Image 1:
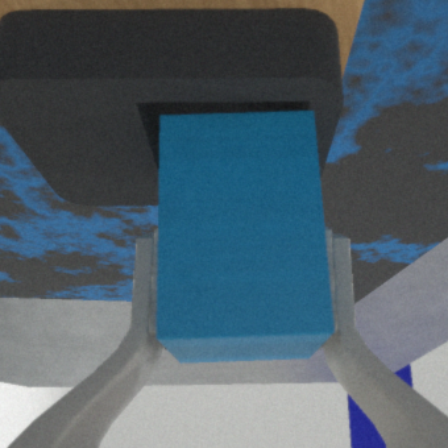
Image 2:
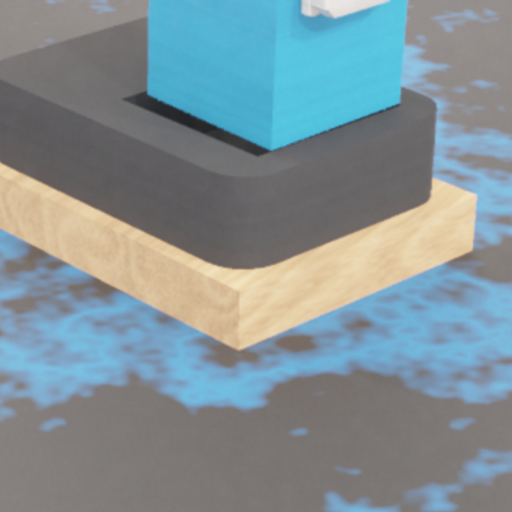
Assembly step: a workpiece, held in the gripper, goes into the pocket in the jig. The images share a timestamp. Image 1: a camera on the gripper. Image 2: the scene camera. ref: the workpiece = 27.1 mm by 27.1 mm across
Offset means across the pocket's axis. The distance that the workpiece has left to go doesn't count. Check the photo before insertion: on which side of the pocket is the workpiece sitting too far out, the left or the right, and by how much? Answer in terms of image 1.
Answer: The right, 2.4 mm
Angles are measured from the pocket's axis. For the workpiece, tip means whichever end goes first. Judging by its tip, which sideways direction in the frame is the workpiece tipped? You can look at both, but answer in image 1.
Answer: Left
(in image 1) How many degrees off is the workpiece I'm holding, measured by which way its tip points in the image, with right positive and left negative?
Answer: -2°
